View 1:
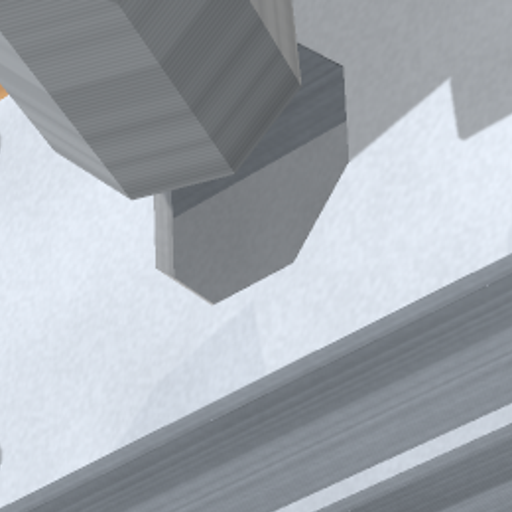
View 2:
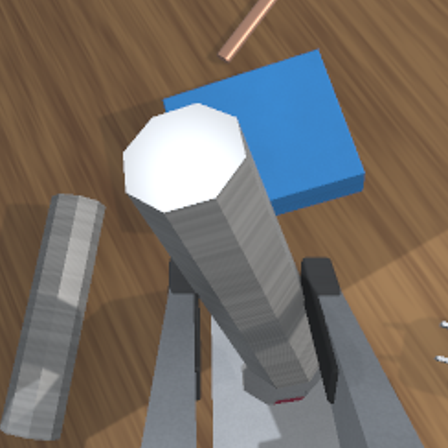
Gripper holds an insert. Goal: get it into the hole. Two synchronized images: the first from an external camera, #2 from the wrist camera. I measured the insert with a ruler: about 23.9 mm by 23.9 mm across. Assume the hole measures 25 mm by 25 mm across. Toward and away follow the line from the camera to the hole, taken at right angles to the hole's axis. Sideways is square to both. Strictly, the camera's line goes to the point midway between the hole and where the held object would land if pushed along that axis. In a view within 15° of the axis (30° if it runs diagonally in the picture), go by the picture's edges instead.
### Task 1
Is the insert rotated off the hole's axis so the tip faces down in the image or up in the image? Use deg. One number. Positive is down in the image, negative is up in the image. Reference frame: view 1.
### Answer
15

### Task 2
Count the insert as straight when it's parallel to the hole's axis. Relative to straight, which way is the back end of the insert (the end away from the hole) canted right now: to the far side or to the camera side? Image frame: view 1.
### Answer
Camera side
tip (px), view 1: (172, 72)
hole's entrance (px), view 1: (247, 169)
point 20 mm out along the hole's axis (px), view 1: (92, 81)
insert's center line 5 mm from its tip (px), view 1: (152, 44)
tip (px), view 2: (284, 346)
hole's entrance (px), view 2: (280, 371)
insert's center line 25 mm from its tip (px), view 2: (267, 314)
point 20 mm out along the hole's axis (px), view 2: (267, 324)
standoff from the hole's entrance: 12.3 mm
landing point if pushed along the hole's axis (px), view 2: (292, 375)
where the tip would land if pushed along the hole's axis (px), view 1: (265, 126)
